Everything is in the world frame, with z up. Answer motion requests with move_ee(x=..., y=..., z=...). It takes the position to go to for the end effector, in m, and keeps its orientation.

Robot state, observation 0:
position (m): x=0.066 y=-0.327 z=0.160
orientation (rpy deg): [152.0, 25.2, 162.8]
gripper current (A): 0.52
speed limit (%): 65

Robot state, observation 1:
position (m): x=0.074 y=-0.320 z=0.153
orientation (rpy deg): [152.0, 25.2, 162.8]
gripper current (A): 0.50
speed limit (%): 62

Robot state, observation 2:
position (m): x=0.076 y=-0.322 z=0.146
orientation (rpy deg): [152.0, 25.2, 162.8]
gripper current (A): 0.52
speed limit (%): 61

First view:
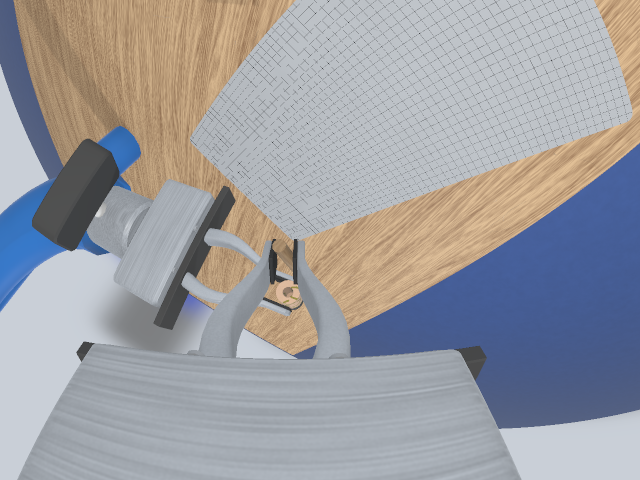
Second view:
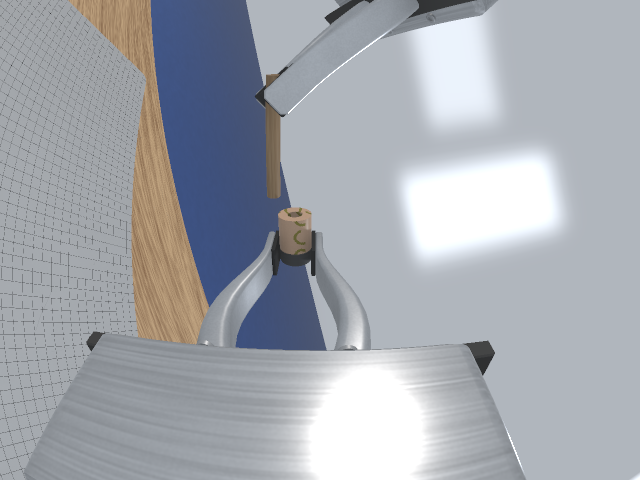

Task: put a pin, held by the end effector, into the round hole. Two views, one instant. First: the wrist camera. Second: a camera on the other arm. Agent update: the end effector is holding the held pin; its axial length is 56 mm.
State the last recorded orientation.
[152.0, 25.2, 162.8]
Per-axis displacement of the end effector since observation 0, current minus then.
x=0.010 y=0.005 z=-0.014
